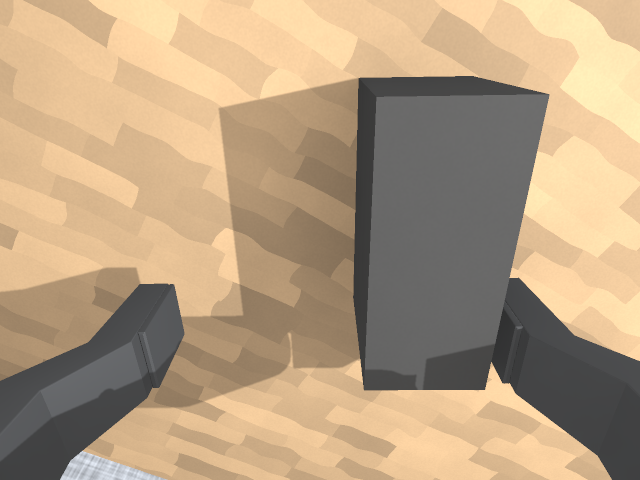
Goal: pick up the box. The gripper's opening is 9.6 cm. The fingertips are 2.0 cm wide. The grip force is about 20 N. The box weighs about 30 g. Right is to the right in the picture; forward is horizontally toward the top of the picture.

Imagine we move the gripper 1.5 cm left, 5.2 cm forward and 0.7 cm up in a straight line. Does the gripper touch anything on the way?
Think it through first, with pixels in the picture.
Path of the gripper's tip: (328, 307) to (272, 150)
Height above the table: 2.2 cm to 2.8 cm
After 1.8 cm, a finger hits the box at (510, 271).
Answer: Yes.
